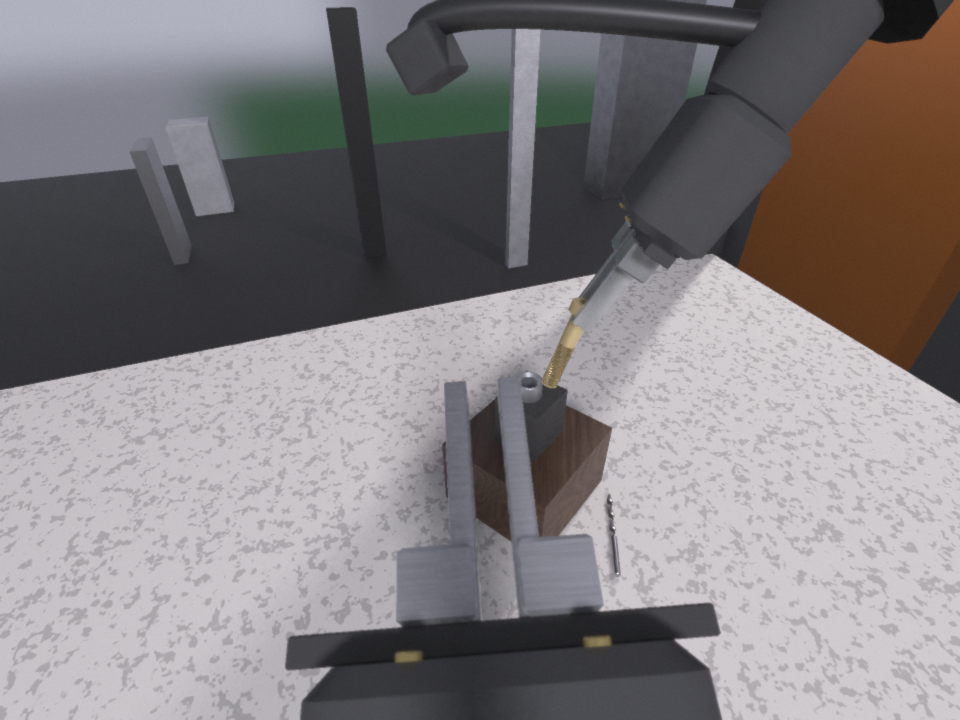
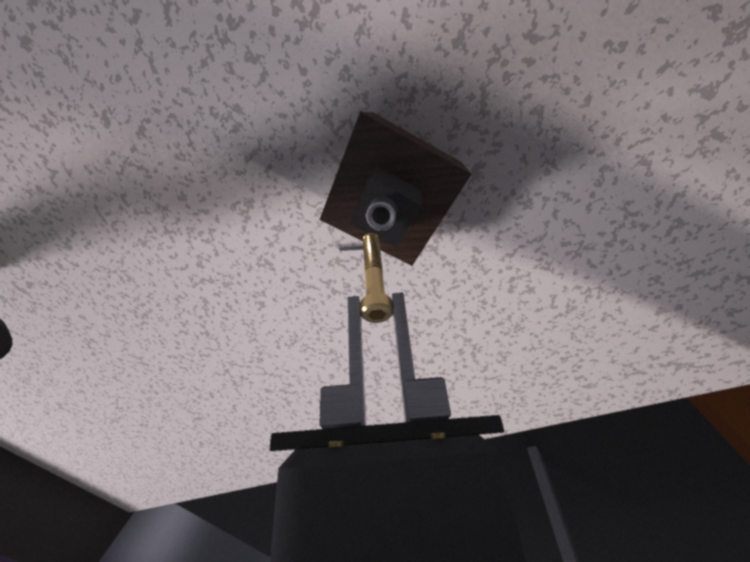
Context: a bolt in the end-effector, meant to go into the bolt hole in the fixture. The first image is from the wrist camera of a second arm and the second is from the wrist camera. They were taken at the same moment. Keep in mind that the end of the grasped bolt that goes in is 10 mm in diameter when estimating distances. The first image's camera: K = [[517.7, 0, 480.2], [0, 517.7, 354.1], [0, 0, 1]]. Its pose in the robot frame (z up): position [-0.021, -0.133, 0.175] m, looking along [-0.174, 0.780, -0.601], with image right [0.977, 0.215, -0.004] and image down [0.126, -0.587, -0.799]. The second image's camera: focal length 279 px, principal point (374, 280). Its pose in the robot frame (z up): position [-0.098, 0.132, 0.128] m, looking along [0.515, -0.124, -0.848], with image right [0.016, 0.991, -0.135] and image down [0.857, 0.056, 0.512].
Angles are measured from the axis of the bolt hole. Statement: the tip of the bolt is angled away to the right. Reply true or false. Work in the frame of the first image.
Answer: false
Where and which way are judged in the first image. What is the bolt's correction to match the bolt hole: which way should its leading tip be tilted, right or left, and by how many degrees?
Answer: Right, 17.1 degrees
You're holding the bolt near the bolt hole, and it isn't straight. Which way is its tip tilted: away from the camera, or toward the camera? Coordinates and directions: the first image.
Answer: toward
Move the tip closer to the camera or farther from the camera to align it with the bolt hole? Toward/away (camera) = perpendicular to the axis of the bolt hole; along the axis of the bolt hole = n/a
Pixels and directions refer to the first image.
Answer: farther
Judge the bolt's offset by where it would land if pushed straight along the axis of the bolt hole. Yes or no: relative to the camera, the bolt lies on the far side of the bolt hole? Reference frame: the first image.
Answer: No
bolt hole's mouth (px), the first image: (528, 380)
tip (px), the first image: (548, 383)
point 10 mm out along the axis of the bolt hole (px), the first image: (529, 367)
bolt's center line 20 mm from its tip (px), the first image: (561, 356)
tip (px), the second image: (371, 239)
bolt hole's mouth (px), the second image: (380, 216)
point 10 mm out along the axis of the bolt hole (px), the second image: (378, 222)
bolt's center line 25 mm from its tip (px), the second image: (373, 268)
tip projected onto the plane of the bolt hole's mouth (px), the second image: (372, 236)
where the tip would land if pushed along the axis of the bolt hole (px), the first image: (548, 388)
